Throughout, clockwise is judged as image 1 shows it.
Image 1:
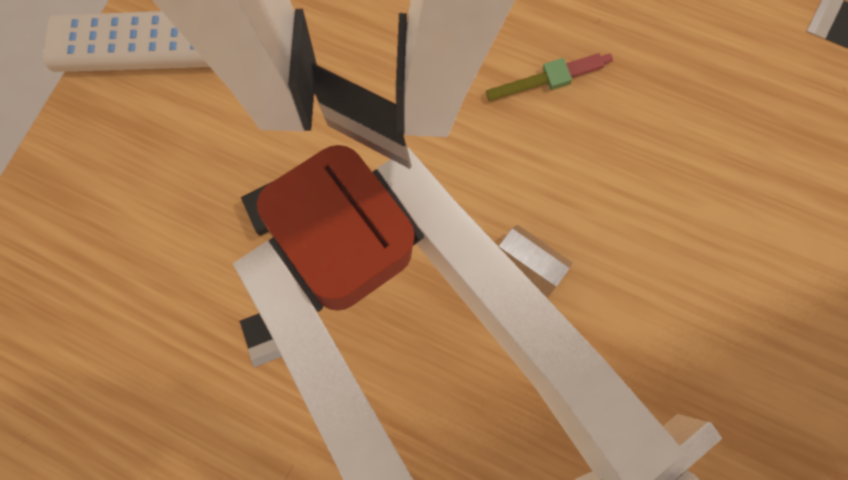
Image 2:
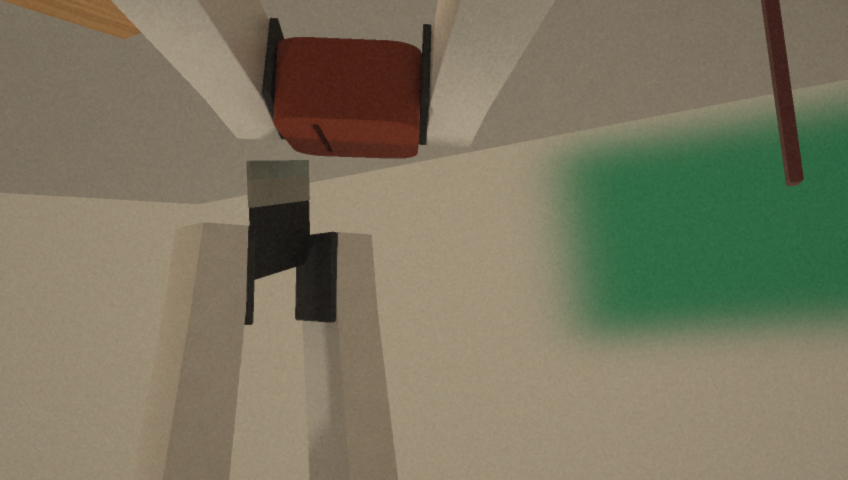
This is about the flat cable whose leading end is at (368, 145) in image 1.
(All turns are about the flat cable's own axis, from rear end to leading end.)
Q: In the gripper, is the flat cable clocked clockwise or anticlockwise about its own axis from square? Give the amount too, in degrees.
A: clockwise, 32.3 deg
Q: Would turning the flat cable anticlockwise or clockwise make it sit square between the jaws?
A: anticlockwise
